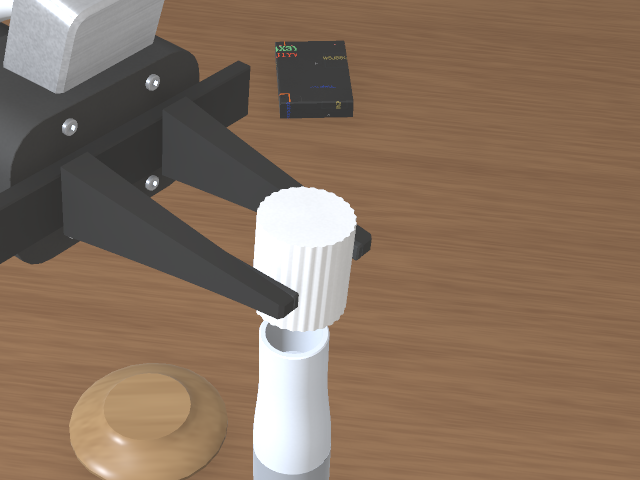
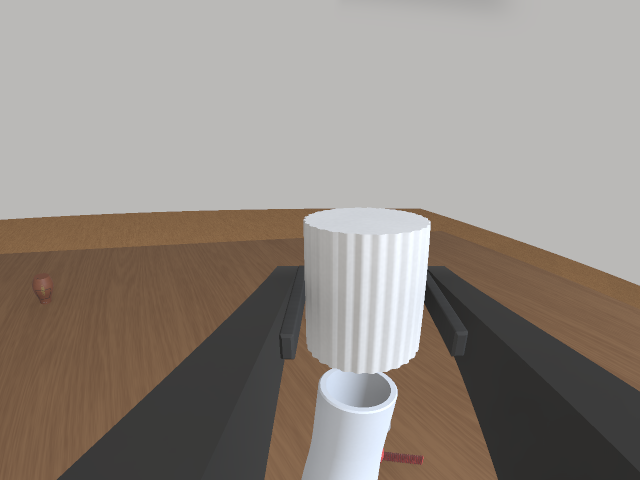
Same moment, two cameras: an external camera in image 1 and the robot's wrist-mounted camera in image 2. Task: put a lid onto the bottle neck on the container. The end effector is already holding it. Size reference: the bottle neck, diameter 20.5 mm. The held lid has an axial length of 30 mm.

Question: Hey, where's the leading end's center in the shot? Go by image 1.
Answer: (298, 299)
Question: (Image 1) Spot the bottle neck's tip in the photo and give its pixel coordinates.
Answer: (294, 332)
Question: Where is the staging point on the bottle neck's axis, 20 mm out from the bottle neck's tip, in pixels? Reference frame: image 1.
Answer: (295, 283)
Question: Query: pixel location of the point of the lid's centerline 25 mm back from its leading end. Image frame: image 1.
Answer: (305, 230)
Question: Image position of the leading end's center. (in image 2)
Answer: (362, 341)
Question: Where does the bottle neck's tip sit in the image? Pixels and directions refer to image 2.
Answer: (358, 386)
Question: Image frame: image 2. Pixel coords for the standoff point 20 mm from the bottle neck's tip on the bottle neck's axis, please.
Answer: (370, 318)
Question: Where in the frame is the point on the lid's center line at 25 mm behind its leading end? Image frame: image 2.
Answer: (366, 240)
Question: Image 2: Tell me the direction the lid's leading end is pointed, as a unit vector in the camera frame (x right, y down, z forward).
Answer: [0.01, 0.96, 0.26]
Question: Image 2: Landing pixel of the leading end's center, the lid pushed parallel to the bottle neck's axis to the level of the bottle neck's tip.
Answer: (355, 384)
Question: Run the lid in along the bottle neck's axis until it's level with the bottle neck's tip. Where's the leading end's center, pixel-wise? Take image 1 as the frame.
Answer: (297, 331)
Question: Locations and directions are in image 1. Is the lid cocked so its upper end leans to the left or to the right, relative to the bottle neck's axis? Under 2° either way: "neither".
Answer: right
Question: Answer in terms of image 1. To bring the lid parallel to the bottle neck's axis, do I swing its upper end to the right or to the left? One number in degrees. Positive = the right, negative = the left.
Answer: -3
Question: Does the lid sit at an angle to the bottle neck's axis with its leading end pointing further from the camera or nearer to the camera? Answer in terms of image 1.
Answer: nearer
